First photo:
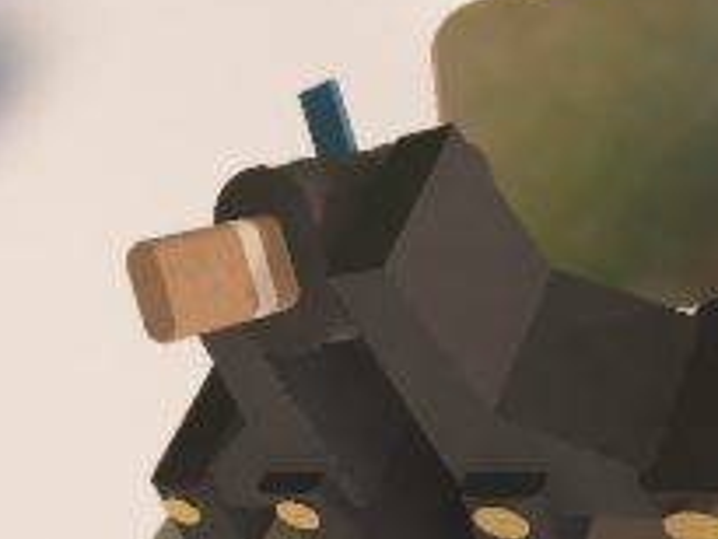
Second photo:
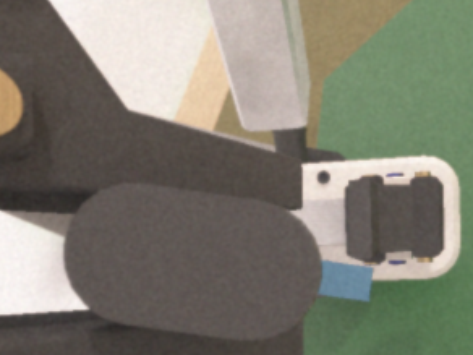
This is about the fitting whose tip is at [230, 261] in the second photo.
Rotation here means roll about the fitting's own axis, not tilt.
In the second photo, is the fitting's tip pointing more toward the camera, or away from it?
away
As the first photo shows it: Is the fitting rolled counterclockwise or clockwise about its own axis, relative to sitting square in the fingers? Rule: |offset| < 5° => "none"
counterclockwise
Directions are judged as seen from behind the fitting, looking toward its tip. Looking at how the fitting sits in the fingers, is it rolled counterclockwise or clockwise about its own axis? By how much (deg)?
clockwise, 9°
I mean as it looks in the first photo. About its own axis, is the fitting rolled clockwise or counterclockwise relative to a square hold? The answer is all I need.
counterclockwise
